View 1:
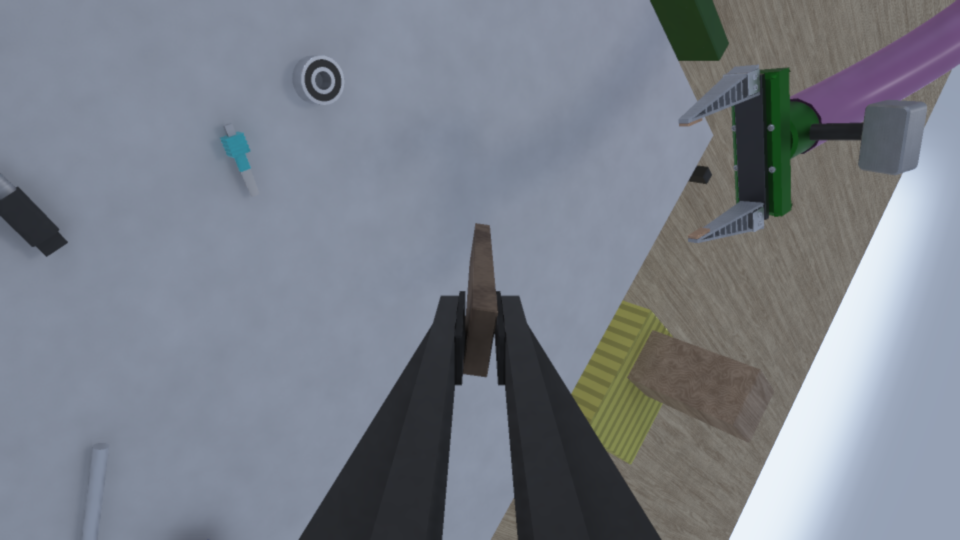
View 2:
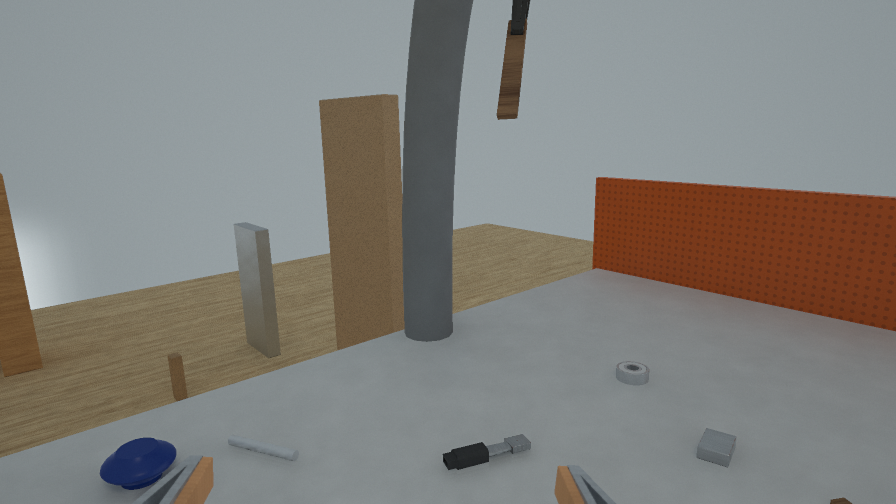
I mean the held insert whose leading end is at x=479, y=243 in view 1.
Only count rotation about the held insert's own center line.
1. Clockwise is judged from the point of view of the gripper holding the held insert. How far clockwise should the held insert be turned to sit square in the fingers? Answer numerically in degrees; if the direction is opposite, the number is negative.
-8
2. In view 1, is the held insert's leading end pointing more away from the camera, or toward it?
away
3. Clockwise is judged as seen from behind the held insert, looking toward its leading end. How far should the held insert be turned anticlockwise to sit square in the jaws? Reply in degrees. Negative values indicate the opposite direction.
+8
